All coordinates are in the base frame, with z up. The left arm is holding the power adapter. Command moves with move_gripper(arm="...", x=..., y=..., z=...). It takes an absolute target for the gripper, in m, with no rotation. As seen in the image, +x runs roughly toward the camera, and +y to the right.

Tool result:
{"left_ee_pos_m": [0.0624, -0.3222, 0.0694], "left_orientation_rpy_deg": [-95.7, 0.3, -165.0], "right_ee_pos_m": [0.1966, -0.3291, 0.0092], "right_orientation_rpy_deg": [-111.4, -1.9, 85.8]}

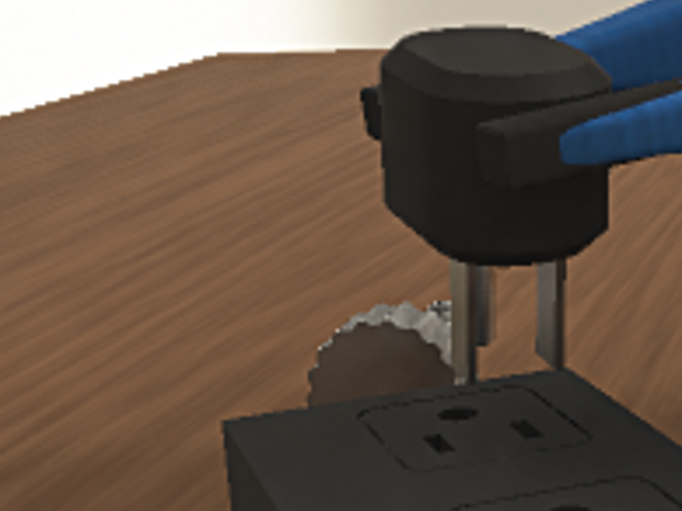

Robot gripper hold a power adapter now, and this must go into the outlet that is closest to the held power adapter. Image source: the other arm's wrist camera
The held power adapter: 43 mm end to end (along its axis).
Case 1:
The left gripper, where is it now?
[0.0624, -0.3222, 0.0694]
